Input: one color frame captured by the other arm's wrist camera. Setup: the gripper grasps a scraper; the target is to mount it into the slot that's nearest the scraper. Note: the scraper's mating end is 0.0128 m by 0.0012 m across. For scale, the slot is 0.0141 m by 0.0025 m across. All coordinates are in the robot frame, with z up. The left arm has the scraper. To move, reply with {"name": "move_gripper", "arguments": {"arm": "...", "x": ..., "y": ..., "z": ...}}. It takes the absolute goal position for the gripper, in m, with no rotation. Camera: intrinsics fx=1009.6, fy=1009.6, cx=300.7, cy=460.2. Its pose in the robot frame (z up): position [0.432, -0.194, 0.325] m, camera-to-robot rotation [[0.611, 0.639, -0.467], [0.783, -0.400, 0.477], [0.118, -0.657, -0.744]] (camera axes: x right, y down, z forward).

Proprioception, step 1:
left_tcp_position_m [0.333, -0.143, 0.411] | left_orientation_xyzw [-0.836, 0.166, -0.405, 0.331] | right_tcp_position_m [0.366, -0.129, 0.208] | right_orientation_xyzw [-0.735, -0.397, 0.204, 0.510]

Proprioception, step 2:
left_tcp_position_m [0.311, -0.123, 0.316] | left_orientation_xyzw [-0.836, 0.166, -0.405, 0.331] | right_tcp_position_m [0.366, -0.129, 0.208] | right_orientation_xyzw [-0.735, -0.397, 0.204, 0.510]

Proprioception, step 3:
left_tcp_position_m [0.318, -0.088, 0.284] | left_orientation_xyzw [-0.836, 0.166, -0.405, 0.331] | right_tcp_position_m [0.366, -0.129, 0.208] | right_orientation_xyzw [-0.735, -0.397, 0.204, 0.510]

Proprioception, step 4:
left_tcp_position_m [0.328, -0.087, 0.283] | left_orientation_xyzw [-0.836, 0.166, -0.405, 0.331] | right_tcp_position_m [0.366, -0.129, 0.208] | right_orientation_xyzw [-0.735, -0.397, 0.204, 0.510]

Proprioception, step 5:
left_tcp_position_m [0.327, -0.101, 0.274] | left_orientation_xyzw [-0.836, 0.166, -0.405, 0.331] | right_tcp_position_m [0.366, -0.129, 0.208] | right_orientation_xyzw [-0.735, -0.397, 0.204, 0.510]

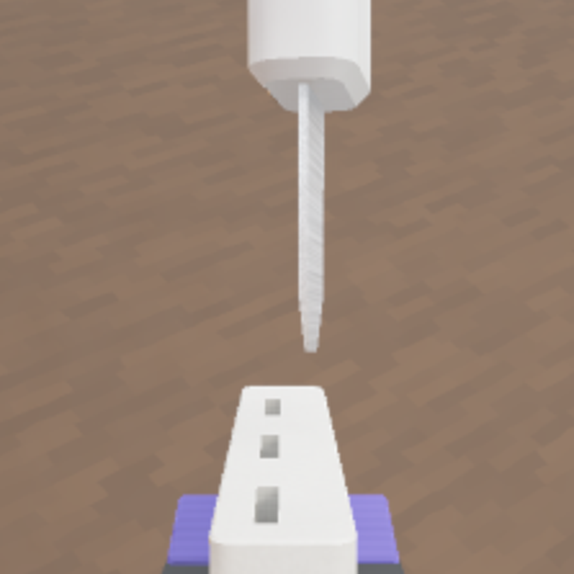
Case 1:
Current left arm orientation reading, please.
[-0.836, 0.166, -0.405, 0.331]
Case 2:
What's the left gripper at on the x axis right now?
0.327 m
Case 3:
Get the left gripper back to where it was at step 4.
{"name": "move_gripper", "arguments": {"arm": "left", "x": 0.328, "y": -0.087, "z": 0.283}}
